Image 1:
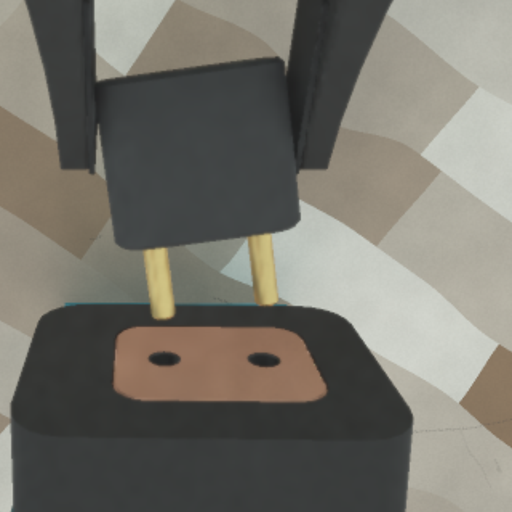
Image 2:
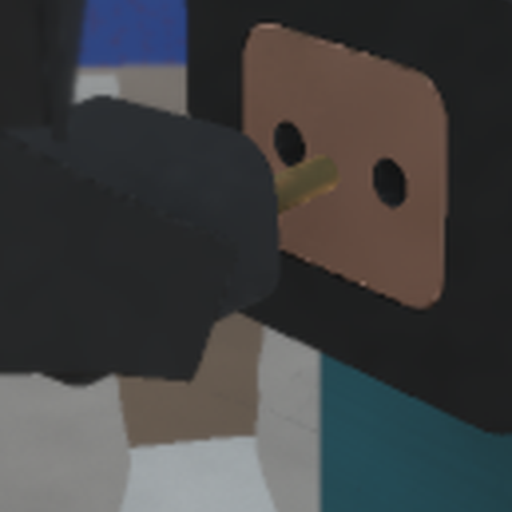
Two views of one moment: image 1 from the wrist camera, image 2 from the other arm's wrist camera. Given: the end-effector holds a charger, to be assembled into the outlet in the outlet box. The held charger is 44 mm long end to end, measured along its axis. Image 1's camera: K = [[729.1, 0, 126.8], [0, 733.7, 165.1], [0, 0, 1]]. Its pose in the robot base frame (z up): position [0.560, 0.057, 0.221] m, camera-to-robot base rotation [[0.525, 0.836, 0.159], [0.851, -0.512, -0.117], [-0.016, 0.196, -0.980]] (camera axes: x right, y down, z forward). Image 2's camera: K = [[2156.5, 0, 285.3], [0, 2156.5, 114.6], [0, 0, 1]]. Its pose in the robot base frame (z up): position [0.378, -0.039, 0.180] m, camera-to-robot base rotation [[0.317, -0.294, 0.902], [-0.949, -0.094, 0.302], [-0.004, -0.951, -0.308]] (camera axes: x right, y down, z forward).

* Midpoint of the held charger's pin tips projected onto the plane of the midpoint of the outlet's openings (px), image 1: (213, 368)
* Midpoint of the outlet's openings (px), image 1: (214, 359)
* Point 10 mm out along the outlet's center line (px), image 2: (276, 180)

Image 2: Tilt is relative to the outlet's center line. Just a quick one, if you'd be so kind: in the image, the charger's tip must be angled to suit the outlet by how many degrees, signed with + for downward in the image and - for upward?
+6.0°
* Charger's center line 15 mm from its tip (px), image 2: (181, 193)
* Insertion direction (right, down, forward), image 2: [0.77, -0.20, 0.61]
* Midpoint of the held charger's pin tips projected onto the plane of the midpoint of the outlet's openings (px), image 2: (340, 135)
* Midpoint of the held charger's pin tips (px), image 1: (215, 309)
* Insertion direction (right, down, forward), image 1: [0.00, 0.98, 0.20]
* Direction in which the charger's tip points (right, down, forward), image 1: [0.14, 0.98, 0.14]
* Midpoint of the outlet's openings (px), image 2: (338, 163)
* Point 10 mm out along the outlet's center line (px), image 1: (215, 309)

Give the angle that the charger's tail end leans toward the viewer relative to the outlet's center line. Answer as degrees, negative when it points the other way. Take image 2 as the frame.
6.0

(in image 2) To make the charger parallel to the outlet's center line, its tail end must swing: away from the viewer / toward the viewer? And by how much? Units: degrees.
Away, 6.0 degrees

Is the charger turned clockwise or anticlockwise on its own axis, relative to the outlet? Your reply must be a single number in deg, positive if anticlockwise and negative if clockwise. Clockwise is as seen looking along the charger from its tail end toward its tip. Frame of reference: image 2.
0.9

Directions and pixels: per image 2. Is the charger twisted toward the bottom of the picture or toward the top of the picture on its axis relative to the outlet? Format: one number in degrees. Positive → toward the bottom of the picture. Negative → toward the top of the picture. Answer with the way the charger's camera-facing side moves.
-0.9
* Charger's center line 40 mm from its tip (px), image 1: (188, 91)
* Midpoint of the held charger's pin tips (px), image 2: (268, 155)

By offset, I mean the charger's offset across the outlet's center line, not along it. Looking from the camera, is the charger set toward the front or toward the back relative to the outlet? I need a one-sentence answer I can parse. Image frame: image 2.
It is set toward the front.

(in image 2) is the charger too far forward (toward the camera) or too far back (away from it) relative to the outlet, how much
too far forward, 2.0 mm
